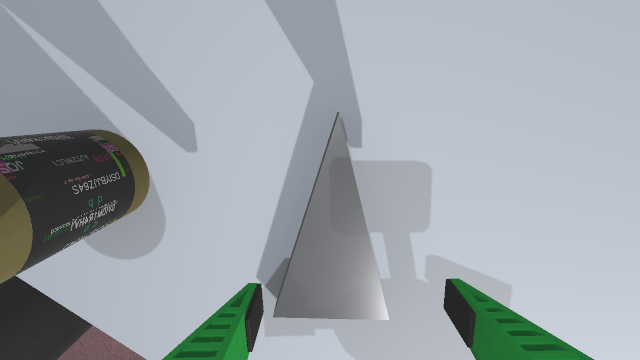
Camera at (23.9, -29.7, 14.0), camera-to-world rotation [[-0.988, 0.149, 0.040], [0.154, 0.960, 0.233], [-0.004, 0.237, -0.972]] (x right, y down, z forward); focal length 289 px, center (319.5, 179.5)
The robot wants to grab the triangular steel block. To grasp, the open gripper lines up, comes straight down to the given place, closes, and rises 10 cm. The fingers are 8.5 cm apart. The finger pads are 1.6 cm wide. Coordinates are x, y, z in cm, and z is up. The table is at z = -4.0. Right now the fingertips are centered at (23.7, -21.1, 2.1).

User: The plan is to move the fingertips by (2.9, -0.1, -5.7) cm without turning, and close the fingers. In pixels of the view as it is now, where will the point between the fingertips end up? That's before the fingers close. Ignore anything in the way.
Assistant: (300, 246)

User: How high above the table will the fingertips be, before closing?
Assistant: 0.4 cm

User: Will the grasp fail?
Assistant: Yes
